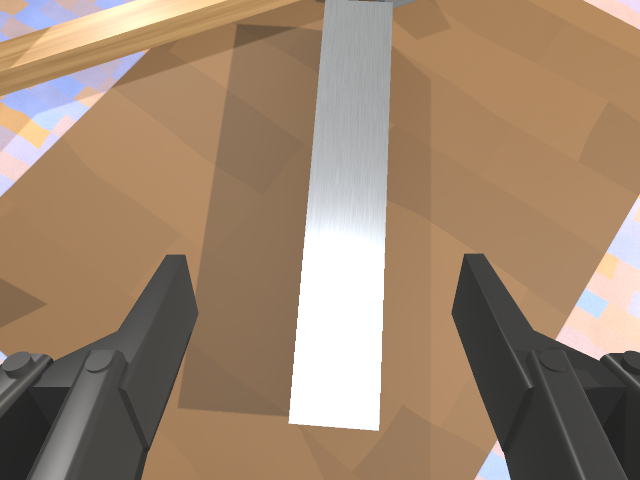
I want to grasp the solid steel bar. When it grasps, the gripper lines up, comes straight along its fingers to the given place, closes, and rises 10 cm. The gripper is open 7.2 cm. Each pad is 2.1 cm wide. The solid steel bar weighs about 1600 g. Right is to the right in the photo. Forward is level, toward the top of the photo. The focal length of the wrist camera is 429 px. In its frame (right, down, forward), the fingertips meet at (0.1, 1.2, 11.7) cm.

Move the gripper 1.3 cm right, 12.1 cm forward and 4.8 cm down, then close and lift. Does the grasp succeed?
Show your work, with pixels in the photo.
Open fingertips: (273, 42) and (431, 41)
Their height above the table: 4.7 cm
Way in: clear.
Between the pads: nothing. They close 1.5 cm to the side of it.
Answer: No.
